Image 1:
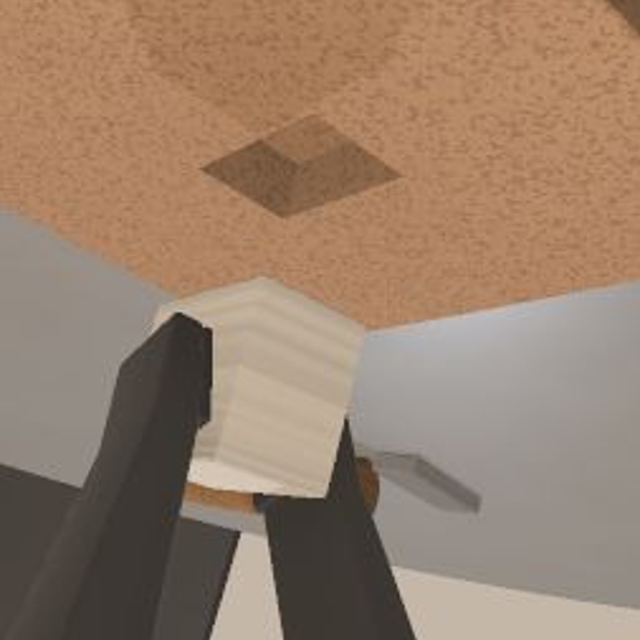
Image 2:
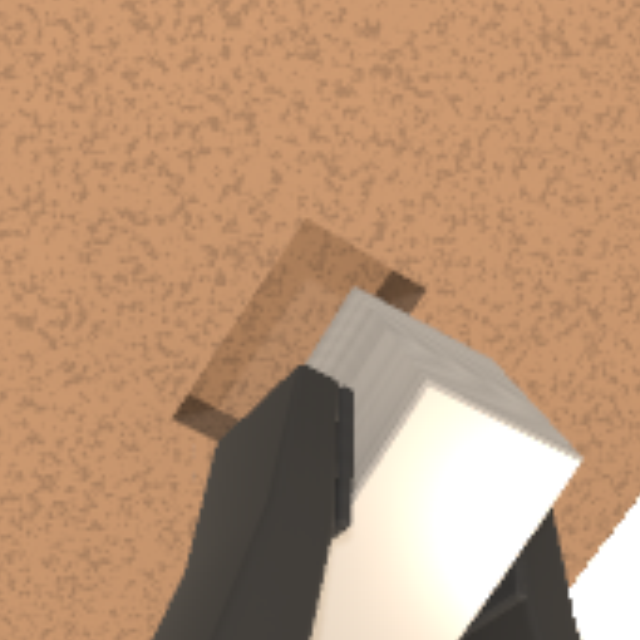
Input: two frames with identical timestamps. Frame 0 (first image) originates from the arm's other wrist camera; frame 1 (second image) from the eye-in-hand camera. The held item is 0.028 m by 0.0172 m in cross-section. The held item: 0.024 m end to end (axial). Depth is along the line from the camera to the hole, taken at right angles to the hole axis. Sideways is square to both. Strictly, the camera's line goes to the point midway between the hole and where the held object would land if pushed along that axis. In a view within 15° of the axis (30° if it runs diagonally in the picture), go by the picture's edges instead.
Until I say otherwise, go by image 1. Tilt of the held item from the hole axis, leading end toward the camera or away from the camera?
toward
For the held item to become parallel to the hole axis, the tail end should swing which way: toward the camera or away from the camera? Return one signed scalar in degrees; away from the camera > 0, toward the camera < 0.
-2
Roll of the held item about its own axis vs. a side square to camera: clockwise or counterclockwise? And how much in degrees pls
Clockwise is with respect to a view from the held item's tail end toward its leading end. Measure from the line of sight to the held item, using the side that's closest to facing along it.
clockwise, 30°
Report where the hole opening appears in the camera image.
(296, 172)
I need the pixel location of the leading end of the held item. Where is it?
(257, 312)
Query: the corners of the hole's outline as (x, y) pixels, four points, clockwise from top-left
(198, 168), (313, 113), (403, 176), (282, 219)
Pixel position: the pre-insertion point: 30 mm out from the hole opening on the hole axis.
(244, 356)
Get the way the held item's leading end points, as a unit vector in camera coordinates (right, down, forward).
[0.27, -0.89, 0.37]
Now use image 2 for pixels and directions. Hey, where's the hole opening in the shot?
(299, 354)
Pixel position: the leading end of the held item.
(350, 437)
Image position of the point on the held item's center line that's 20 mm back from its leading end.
(406, 533)
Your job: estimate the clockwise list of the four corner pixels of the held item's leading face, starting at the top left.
(353, 284), (490, 357), (348, 575), (209, 515)
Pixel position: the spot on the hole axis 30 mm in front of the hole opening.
(368, 480)
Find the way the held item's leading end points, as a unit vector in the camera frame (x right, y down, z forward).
[-0.24, -0.29, 0.92]
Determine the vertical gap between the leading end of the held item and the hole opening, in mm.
22.9 mm
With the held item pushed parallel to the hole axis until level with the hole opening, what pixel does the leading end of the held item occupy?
(299, 346)
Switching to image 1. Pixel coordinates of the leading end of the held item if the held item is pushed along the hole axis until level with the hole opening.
(295, 175)
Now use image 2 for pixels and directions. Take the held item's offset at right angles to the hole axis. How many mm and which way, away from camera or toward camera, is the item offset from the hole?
0.9 mm toward the camera.
